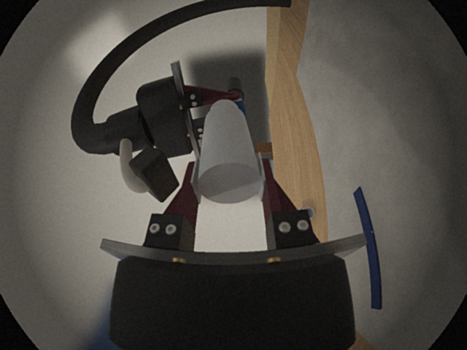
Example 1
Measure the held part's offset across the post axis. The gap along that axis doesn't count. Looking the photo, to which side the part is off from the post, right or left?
Left
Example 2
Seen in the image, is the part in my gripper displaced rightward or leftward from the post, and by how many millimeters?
Leftward, 11.2 mm
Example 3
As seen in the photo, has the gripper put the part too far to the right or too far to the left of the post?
It has put it too far to the left.
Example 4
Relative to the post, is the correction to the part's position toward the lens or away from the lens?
Away from the lens
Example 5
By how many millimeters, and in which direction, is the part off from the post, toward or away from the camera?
4.2 mm toward the camera
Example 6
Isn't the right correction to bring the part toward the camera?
No
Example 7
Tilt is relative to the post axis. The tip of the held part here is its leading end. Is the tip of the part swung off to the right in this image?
No.
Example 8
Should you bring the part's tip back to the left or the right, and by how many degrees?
The right, 3.8°
